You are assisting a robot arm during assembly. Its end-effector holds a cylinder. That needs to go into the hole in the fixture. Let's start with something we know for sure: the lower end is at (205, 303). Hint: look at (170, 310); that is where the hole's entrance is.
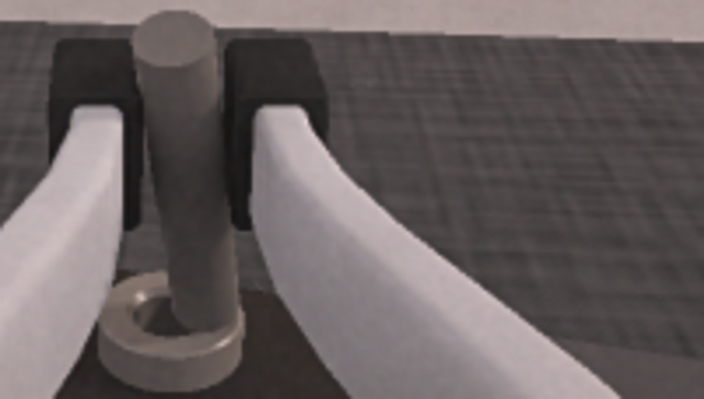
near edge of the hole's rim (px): (169, 332)
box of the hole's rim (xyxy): [133, 289, 207, 332]
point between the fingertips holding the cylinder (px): (181, 103)
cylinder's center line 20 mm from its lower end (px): (193, 202)
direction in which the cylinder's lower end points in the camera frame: [0.12, 0.74, 0.66]
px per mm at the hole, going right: 7.8
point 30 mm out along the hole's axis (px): (173, 99)
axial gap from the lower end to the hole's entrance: 1.7 mm
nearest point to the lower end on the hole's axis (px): (170, 299)
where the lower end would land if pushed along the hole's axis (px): (205, 314)
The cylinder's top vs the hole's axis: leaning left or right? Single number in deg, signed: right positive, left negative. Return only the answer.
-5.5
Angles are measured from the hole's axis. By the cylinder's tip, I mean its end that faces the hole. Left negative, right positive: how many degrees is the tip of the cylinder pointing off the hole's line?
5.5°
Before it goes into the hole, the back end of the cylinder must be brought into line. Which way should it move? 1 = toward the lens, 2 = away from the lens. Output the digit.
2
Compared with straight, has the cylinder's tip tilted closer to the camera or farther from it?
Farther from the camera.
